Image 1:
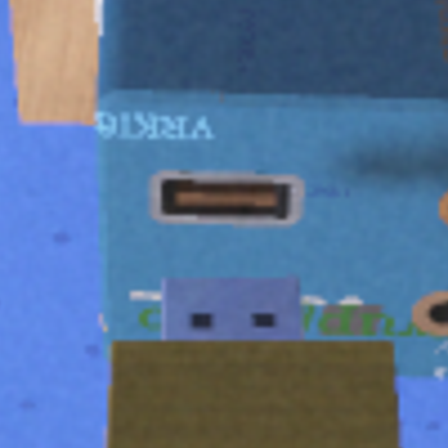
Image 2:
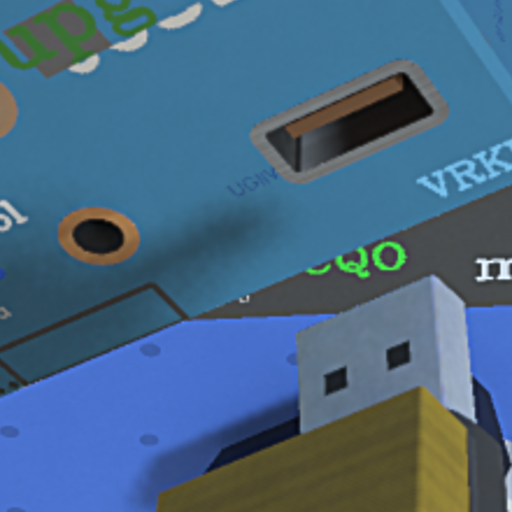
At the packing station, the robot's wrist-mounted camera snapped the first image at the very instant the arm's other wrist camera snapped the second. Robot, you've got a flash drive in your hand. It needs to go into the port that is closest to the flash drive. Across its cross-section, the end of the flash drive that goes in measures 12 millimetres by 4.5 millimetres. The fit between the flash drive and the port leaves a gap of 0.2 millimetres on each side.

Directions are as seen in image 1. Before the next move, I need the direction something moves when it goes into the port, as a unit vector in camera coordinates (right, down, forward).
[0.00, -0.84, 0.55]
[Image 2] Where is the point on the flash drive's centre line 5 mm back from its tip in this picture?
[383, 373]
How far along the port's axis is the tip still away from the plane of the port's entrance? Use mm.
16 mm
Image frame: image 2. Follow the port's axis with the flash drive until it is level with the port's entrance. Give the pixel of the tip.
[377, 162]
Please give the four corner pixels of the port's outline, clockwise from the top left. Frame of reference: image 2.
[262, 134], [404, 69], [436, 112], [296, 174]
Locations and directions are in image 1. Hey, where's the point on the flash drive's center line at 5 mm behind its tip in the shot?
[232, 334]
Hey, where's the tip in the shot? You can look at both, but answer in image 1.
[230, 294]
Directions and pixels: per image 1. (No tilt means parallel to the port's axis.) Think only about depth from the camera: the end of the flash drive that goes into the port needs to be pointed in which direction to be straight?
Toward the camera
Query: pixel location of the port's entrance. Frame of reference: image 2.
[348, 123]
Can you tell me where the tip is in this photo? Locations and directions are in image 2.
[378, 316]
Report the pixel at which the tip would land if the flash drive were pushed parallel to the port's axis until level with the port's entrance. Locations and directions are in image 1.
[230, 164]
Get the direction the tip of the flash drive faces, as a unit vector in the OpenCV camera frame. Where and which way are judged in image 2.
[-0.06, -0.90, 0.44]
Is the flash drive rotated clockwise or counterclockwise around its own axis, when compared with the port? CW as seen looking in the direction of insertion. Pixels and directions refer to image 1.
Counterclockwise
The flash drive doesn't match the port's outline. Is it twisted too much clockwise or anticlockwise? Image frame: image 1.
anticlockwise
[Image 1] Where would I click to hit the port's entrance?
[226, 198]
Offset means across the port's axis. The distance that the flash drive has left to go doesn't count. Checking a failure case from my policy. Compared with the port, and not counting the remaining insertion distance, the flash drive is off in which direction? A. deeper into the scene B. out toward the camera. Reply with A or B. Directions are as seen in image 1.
B
